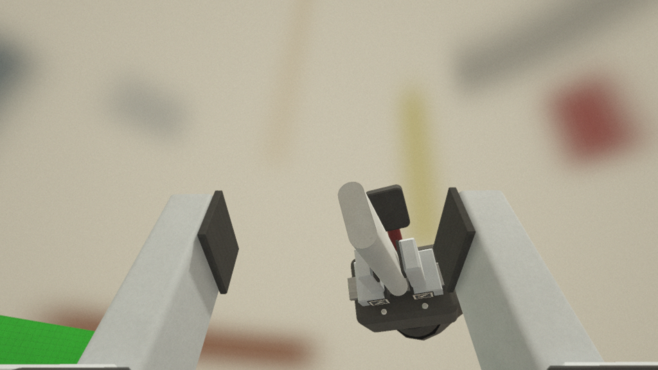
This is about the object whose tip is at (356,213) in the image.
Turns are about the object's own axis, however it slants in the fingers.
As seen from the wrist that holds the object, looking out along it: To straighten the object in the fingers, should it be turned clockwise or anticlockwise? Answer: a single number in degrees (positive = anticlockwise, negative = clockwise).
8
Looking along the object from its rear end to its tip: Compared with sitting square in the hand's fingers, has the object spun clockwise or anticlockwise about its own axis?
clockwise
